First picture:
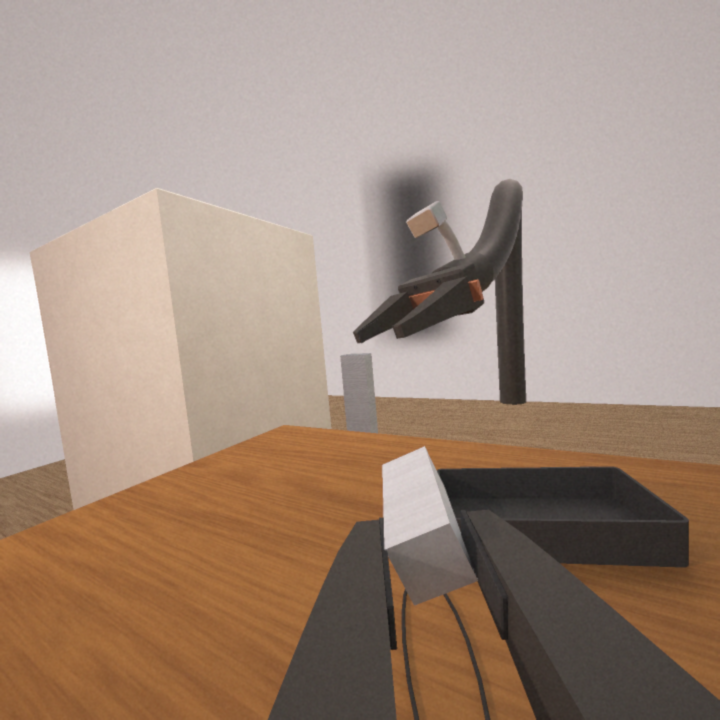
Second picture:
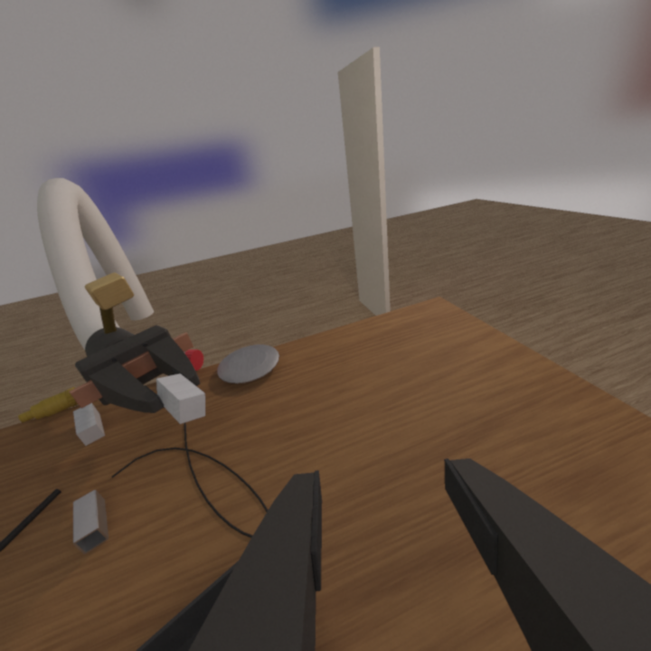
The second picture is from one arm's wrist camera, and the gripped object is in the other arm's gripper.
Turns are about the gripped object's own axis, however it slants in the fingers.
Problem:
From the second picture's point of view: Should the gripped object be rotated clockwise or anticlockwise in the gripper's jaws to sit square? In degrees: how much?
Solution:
Anticlockwise, 21 deg

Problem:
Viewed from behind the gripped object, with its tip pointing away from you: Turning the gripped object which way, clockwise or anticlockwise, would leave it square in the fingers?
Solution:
Clockwise

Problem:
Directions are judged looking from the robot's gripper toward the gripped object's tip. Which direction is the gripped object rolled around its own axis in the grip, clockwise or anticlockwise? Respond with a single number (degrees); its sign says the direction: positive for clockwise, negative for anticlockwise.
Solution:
-21

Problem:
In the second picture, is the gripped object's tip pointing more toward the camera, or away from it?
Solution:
Toward

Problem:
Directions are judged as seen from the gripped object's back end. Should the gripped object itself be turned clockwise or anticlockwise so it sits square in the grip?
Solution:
Clockwise
